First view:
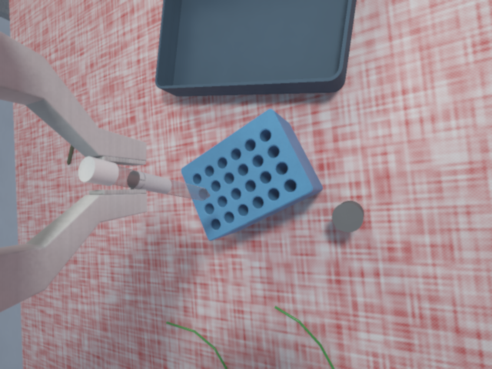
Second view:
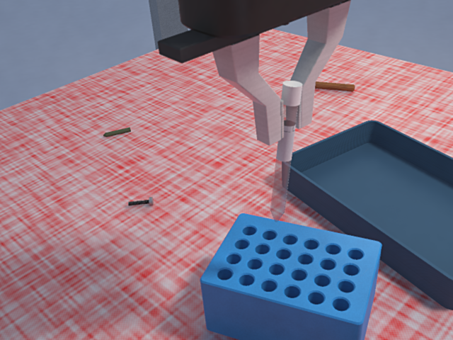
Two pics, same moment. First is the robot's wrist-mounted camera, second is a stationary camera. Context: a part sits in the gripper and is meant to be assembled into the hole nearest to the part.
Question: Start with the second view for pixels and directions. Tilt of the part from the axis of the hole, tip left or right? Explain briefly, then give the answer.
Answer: Tip at x=276, y=221
50 mm back along its center line: x=285, y=140
If it were straight, that would be at x=275, y=145
The difference has a component of 10.8 px right
At about 1.96 px/mm, that's 10.8 / 1.96 = 5.5 mm
Its rear end leans asin(5.5 / 50) = 6° that way, so its tip points left
So: Left
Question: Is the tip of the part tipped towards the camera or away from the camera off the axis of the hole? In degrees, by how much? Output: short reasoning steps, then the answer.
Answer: Tip at x=276, y=221
50 mm back along its center line: x=285, y=140
If it were straight, that would be at x=275, y=145
The difference has a component of 5.4 px away from the camera
At about 1.01 px/mm, that's 5.4 / 1.01 = 5.3 mm
Its rear end leans asin(5.3 / 50) = 6° that way, so its tip points towards the camera
So: Towards, 6 degrees
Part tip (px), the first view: x=208, y=195
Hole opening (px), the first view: x=235, y=194
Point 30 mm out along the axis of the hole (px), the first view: x=214, y=195
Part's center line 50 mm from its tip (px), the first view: x=150, y=182
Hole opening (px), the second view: x=276, y=268
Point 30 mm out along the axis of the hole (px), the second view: x=275, y=231
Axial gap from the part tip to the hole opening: 37.6 mm
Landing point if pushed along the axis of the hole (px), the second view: x=276, y=269
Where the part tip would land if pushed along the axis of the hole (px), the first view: x=236, y=194
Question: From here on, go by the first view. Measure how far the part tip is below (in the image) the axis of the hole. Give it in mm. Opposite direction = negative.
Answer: 0.0
